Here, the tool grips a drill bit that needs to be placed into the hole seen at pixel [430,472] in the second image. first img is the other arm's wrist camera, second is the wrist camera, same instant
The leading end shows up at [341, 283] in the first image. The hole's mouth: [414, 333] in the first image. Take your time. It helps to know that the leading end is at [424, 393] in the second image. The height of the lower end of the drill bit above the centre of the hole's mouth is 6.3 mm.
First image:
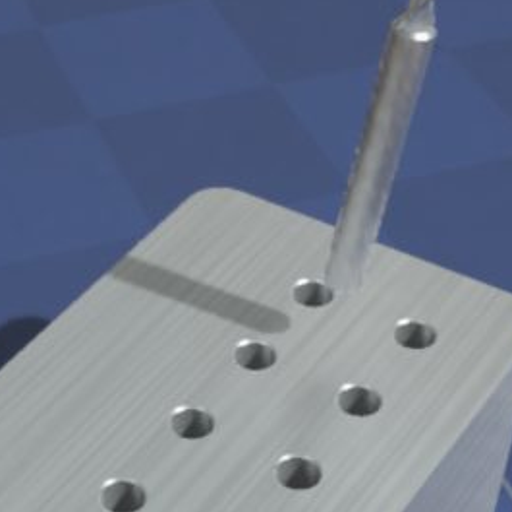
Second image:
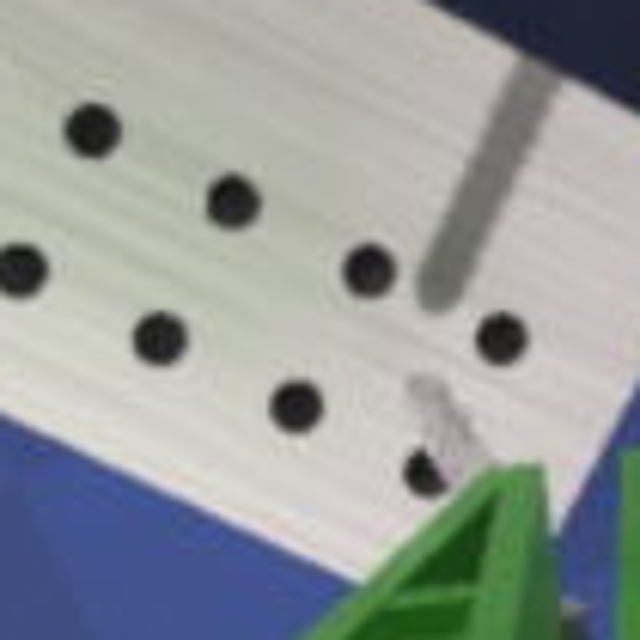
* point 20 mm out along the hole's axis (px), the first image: [449, 134]
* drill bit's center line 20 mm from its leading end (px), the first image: [402, 66]
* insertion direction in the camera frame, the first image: [0.04, 0.70, 0.71]
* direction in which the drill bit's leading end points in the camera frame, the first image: [-0.08, 0.71, 0.70]
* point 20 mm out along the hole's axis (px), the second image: [490, 555]
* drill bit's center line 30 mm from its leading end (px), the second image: [538, 580]
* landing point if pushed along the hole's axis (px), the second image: [407, 371]
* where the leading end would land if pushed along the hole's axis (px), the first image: [334, 340]
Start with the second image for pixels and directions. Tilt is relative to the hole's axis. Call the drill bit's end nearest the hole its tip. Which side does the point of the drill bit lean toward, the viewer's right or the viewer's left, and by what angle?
The viewer's left, 1.9°
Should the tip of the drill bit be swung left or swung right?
It should be swung right.
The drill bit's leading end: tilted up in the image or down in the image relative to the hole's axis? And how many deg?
up, 7.1°
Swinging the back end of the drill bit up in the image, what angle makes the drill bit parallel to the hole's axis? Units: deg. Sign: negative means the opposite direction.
7.1
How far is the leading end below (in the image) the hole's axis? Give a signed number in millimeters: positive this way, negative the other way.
-6.8
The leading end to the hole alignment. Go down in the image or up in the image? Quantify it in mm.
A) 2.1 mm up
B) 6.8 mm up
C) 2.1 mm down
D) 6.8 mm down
D
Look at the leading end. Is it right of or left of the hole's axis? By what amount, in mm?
left, 1.4 mm
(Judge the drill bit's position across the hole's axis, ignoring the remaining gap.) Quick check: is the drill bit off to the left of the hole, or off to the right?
It's off to the left.
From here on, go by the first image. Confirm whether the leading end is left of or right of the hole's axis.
left
